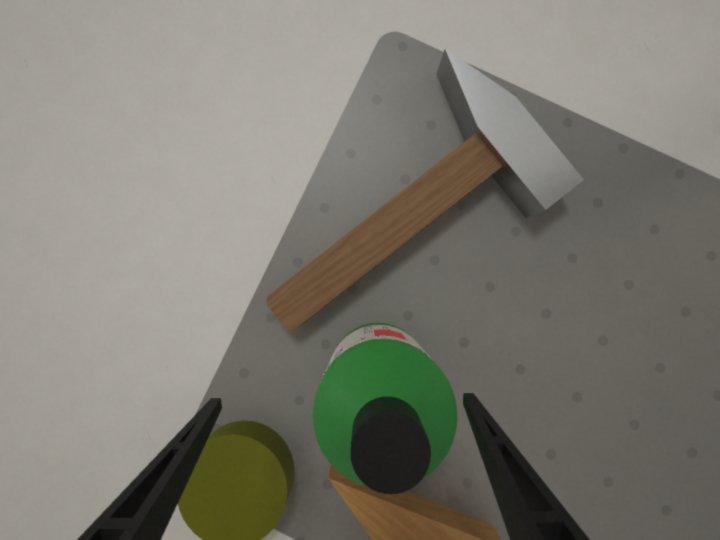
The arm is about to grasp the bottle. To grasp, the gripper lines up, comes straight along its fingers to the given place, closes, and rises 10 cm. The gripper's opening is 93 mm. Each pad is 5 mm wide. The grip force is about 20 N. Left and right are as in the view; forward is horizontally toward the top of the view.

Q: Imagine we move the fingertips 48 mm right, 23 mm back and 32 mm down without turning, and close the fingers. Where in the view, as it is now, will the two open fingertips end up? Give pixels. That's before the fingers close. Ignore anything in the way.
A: [349, 431] and [551, 428]

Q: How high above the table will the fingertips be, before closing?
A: 84 mm

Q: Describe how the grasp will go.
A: A finger hits the bottle on the way in.
